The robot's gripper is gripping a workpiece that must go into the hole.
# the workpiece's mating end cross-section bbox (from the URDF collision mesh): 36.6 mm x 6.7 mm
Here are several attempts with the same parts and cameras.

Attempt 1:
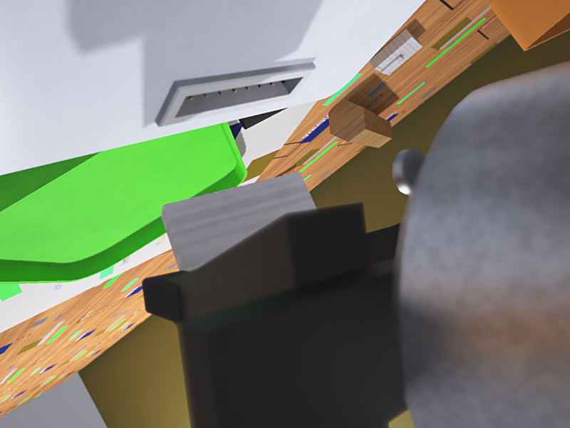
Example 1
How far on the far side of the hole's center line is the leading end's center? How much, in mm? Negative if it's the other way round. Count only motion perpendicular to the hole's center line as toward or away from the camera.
10.1
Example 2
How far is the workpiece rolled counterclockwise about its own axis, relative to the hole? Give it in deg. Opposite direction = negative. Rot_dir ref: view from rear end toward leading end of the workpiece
15
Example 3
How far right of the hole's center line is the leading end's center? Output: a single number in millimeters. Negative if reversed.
-15.3
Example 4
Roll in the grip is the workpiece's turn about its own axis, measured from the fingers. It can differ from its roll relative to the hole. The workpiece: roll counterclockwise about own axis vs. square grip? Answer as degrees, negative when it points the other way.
15
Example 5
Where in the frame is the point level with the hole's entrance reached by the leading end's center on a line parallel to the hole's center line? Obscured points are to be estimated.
[201, 142]
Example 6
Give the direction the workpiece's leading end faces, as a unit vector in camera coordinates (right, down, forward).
[-0.38, -0.89, 0.26]

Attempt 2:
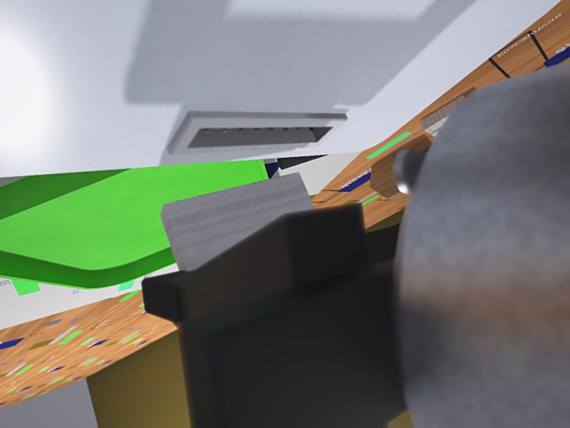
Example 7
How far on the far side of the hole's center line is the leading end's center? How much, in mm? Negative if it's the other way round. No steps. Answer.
13.2
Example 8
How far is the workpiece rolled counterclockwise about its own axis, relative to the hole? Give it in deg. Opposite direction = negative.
12
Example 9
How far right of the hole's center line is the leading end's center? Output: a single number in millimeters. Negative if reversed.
-12.4
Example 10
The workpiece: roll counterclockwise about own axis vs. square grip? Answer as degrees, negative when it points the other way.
12
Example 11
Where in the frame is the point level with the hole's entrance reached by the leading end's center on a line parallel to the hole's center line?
[226, 176]
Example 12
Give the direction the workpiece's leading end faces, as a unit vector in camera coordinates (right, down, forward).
[-0.38, -0.90, 0.22]

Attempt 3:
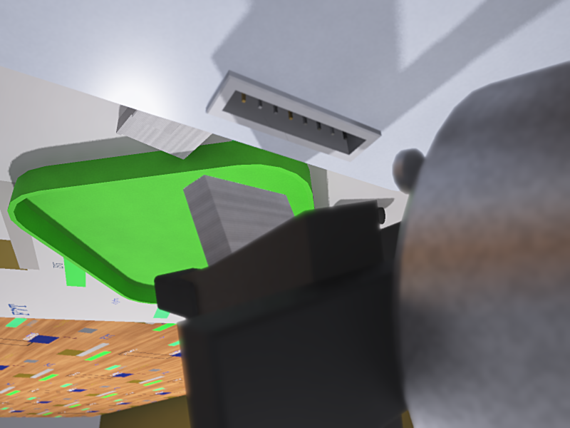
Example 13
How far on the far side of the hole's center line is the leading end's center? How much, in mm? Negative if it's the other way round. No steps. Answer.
13.3
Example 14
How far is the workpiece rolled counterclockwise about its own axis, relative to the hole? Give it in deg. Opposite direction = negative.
-25
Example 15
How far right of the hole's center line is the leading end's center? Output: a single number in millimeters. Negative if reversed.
-15.3
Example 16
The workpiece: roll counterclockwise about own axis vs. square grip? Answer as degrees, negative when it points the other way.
-25
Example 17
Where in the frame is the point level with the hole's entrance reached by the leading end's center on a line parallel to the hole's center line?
[240, 162]
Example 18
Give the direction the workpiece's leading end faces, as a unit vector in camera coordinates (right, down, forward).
[-0.36, -0.89, 0.28]

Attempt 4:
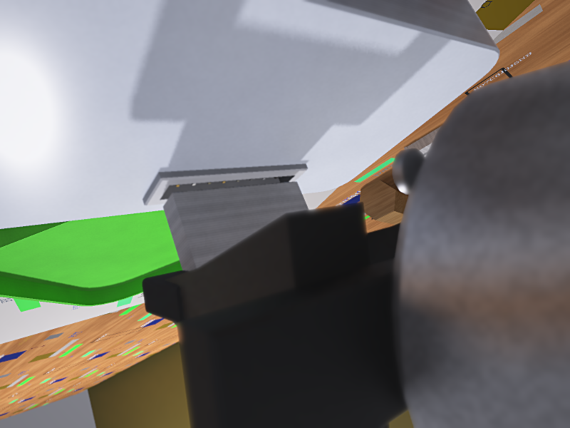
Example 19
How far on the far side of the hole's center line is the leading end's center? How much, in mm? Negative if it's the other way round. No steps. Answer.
0.0
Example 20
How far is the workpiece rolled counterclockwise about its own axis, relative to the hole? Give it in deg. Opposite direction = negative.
0
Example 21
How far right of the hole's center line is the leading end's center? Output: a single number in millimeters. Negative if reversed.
0.0
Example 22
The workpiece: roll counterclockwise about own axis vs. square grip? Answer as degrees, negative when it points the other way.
0
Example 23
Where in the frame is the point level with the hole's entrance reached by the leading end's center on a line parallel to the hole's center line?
[233, 186]
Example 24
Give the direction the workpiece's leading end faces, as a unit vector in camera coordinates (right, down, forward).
[-0.36, -0.89, 0.28]
